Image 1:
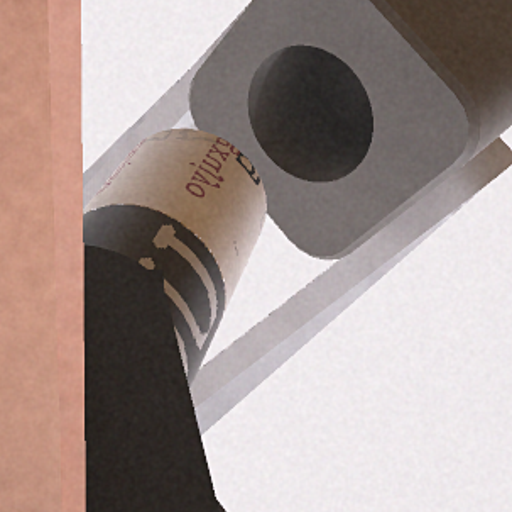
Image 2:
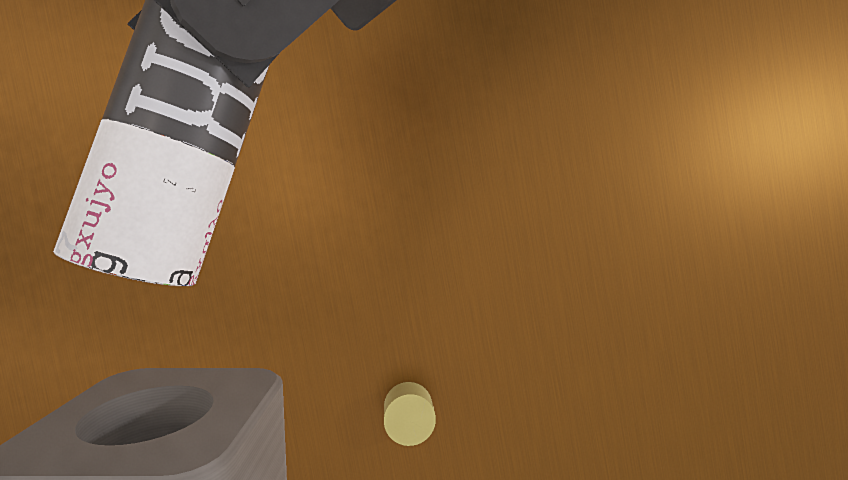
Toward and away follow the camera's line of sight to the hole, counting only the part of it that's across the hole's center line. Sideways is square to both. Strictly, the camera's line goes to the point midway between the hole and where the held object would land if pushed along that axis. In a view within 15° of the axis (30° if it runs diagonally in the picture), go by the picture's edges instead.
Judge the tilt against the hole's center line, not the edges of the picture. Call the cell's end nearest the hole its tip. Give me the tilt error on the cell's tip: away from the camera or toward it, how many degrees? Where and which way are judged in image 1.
Away from the camera, 16°

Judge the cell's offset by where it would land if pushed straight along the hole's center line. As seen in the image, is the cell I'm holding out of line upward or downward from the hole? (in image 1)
downward

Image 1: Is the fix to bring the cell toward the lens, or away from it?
Toward the lens, 3.4 mm.

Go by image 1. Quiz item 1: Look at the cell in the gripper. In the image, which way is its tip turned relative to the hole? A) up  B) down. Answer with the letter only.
A

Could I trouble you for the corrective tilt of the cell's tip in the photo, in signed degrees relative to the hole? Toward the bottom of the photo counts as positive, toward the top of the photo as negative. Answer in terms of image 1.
+14°
